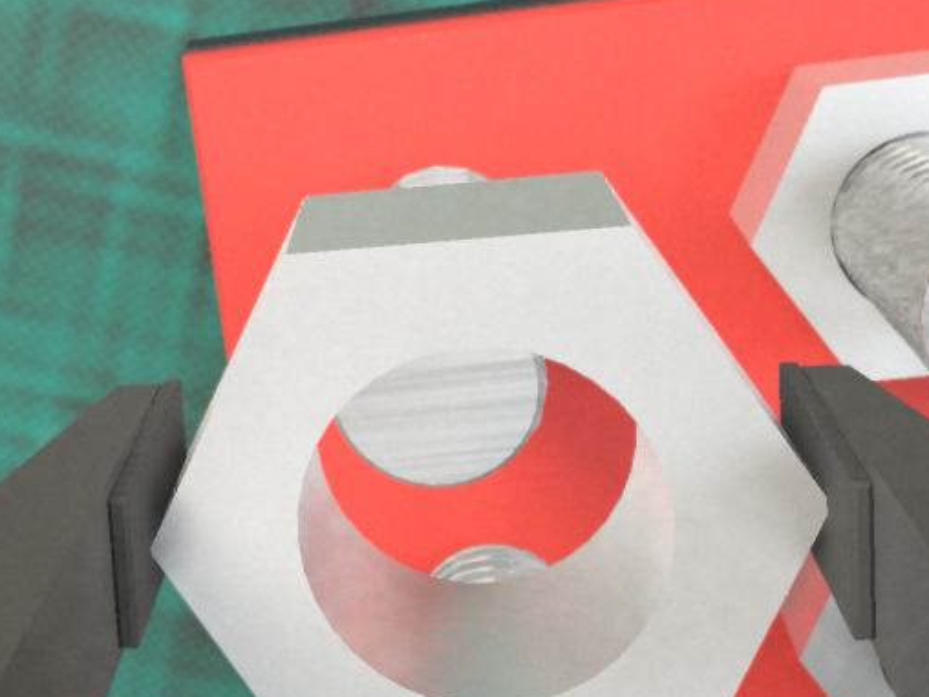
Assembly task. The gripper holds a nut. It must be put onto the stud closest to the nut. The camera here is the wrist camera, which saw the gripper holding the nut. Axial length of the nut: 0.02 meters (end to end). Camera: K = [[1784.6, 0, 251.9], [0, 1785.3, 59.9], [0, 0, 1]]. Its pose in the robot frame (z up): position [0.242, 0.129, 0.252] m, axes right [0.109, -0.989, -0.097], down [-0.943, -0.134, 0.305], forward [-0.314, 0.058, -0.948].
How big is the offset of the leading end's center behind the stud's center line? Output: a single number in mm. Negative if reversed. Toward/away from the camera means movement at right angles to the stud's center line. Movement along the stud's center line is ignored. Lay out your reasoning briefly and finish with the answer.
Leading end at (474, 429), stud at (434, 385)
Gap along the axis ≈ 51.1 mm
Pushed straight on, it lands at (476, 268)
Its miss has a component of 119.4 px toward the viewer
Scale that way ≈ 9.24 px/mm
Offset = 119.4 / 9.24 = 12.9 mm
Final answer: -12.9
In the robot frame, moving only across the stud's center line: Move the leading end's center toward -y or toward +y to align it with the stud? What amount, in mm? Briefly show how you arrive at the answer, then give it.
Move to the right ≈ -3.8 mm, along [0.10, -0.99, 0.03]
Move away from the viewer ≈ 12.9 mm, along [-0.98, -0.09, 0.18]
y: -3.8 × -0.99 + 12.9 × -0.09 = 2.6 mm
Final answer: 2.6 mm +y
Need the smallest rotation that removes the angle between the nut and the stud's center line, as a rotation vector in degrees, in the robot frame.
[-2, -1, 0]
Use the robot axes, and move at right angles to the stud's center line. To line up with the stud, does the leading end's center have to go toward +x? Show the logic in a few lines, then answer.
Move to the right ≈ -3.8 mm, along [0.10, -0.99, 0.03]
Move away from the viewer ≈ 12.9 mm, along [-0.98, -0.09, 0.18]
x: -3.8 × 0.1 + 12.9 × -0.98 = -13.0 mm
Final answer: No
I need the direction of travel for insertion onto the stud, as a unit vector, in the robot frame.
[-0.18, -0.05, -0.98]
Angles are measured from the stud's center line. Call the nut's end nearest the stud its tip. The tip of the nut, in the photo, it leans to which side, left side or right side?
left
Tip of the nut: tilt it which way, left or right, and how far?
2° to the right
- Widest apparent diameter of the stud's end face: 207 px
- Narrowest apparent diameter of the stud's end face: 196 px
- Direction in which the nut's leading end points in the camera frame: [0.09, -0.11, 0.99]
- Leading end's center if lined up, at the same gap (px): (417, 586)
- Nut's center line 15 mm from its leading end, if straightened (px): (474, 502)
